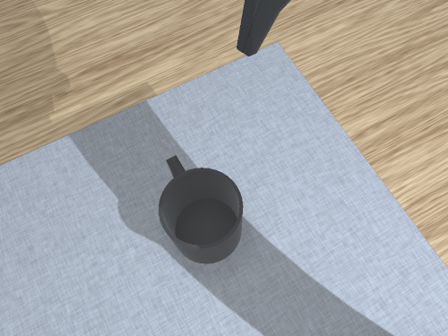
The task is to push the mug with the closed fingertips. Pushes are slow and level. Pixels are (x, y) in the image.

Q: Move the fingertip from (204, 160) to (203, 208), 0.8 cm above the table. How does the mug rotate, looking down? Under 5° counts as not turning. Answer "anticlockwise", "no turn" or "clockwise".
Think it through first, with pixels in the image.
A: In the image, it goes mostly down.
The center of mass is at (202, 216). Projected to the push's height, it's at (204, 223).
The push's line passes through the center of mass.
Pushing down, through the center of mass, slides it with almost no turn.
Answer: no turn
